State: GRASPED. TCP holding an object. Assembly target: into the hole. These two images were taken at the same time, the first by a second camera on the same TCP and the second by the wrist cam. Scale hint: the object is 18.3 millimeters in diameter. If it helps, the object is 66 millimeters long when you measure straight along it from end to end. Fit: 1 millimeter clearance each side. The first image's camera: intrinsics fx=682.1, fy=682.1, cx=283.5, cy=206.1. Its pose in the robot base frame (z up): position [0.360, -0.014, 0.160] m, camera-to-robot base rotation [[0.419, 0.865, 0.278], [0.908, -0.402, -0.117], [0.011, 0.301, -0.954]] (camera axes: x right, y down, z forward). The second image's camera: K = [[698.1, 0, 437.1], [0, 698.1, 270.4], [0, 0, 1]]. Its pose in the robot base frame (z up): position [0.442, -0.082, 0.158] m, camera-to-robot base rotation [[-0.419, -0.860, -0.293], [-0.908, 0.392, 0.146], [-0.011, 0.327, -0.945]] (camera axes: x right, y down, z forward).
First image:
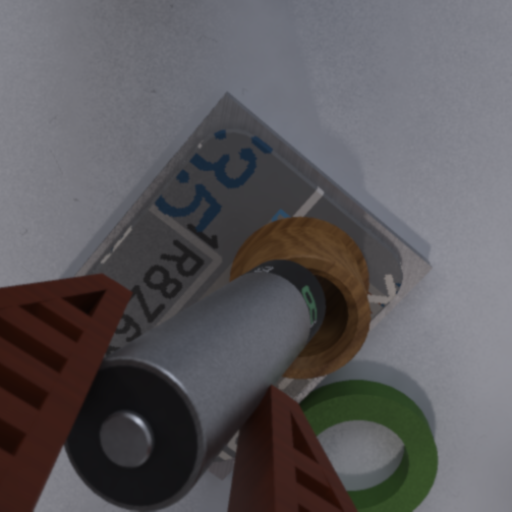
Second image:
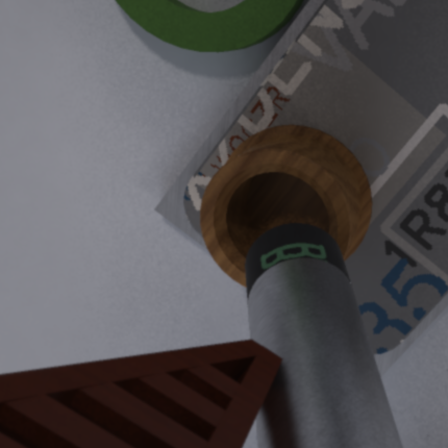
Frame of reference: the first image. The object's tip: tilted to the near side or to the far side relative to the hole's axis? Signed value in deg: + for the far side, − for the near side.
13
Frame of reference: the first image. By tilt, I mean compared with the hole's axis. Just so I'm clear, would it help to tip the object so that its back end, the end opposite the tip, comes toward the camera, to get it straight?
No
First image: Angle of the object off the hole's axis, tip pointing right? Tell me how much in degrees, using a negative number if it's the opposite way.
15
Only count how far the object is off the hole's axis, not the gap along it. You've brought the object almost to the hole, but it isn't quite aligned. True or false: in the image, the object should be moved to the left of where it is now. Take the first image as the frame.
False
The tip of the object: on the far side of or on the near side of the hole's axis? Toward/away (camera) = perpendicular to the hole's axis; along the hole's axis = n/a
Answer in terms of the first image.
near side
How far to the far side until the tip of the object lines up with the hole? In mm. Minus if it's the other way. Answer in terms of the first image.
7
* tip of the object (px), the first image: (282, 302)
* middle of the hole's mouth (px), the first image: (302, 319)
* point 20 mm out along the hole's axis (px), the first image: (305, 368)
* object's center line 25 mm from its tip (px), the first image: (242, 337)
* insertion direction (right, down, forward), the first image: [-0.01, -0.30, 0.95]
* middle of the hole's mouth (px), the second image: (275, 225)
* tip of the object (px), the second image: (294, 265)
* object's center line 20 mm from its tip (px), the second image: (305, 323)
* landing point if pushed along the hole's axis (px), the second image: (299, 257)
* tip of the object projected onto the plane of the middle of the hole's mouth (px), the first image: (282, 292)
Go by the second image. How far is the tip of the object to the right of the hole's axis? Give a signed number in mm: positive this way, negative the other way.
4
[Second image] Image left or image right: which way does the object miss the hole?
Image right
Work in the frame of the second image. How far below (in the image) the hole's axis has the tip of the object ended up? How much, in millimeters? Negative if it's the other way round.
6
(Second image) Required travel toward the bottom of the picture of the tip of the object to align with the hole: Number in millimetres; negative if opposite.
-6
